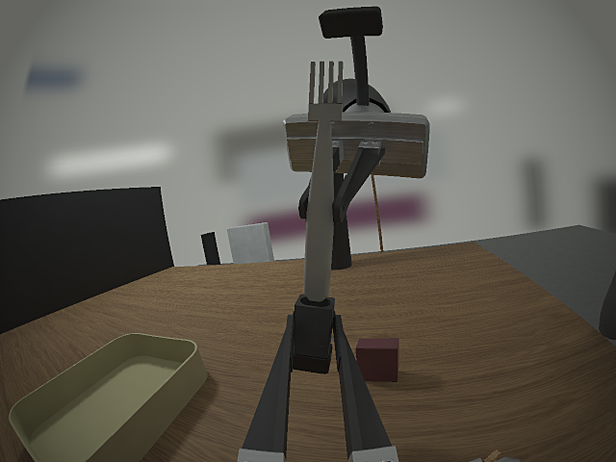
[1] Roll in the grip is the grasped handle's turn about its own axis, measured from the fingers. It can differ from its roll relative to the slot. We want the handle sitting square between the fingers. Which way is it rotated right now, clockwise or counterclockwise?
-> Right now it's rotated counterclockwise, by 8°.
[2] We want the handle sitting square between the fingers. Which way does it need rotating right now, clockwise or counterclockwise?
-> It needs rotating clockwise, by 8°.
